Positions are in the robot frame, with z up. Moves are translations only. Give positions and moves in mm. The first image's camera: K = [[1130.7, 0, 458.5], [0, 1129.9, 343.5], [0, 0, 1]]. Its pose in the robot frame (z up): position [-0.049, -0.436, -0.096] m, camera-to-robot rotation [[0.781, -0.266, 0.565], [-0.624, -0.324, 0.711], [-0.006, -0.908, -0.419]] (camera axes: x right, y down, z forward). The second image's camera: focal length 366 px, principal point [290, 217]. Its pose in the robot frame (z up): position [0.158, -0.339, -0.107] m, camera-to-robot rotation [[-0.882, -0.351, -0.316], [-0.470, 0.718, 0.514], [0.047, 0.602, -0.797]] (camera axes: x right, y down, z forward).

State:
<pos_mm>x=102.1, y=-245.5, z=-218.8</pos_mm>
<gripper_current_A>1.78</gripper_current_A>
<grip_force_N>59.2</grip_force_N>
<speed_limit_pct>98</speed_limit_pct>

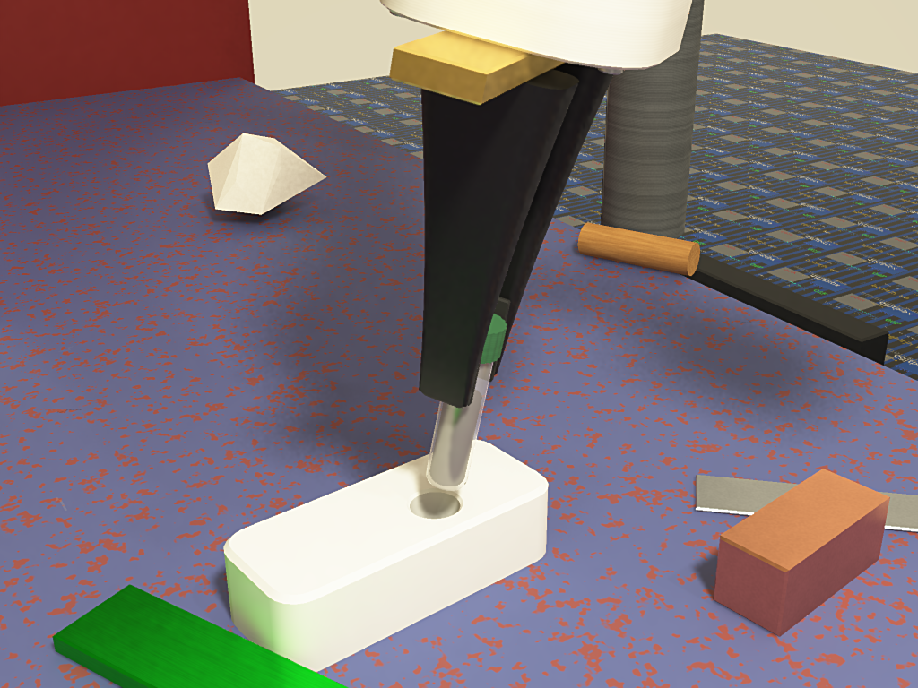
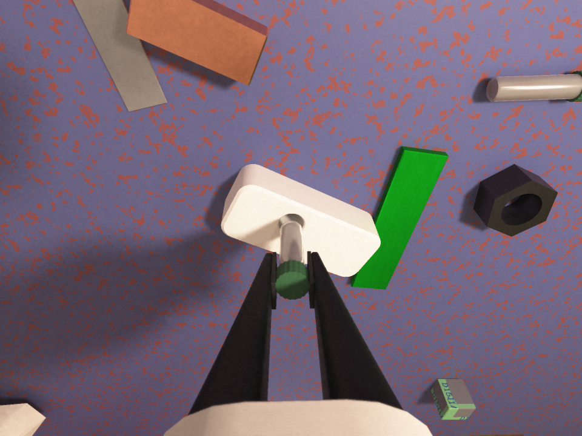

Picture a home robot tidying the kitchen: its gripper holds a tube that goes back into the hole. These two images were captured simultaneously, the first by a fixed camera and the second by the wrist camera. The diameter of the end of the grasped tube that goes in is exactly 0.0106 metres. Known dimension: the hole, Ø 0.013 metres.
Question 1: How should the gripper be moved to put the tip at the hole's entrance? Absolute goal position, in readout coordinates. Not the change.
x=100.3, y=-243.0, z=-226.2
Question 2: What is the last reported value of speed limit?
98%
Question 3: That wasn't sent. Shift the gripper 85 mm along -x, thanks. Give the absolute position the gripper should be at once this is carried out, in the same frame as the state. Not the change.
x=17.1, y=-245.5, z=-218.8
